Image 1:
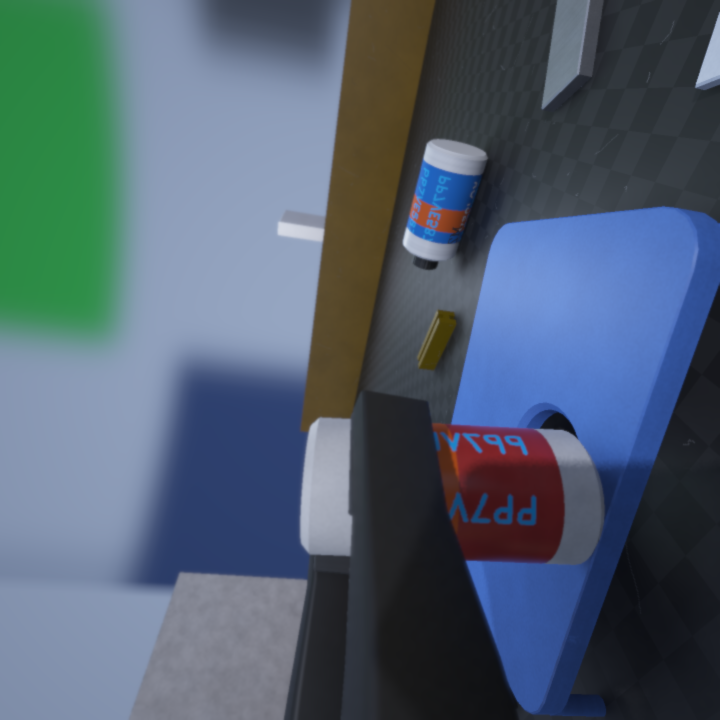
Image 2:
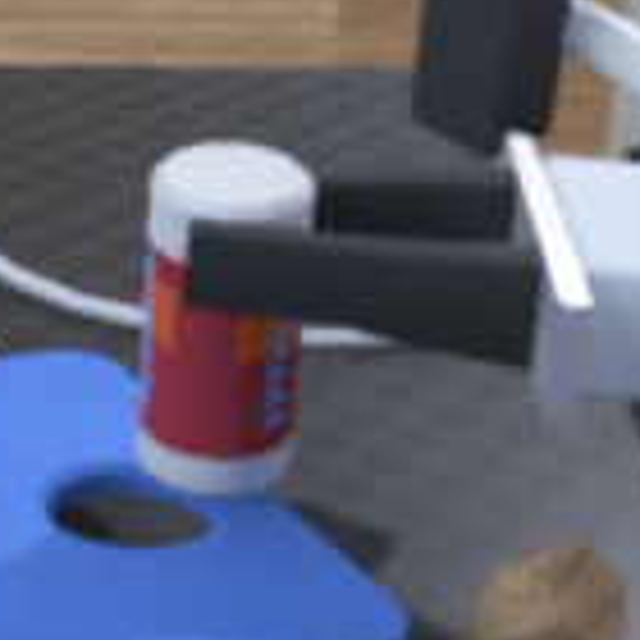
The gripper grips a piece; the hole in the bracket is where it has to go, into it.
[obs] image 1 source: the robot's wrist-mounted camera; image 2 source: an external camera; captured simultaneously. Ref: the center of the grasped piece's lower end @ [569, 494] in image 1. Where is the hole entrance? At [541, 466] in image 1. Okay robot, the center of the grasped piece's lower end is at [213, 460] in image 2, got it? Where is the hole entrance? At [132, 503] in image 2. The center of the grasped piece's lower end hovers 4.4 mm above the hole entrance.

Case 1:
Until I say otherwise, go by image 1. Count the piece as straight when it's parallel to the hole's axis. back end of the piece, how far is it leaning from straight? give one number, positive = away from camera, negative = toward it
+6°

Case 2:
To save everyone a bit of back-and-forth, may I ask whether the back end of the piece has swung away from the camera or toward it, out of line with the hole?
Away

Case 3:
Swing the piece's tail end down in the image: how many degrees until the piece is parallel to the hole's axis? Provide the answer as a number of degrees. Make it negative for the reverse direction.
-3

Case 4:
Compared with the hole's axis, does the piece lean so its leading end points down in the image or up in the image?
up

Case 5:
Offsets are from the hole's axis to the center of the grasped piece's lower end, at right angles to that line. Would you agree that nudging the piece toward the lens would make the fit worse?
Yes

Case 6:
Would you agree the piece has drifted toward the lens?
Yes
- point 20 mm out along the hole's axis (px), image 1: [480, 460]
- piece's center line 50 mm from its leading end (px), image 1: [376, 485]
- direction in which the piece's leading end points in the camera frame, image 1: [1.00, 0.06, 0.04]
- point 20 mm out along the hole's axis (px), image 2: [138, 416]
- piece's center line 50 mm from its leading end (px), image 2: [228, 251]
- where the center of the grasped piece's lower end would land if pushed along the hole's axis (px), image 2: [211, 478]
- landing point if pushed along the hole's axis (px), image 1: [585, 495]
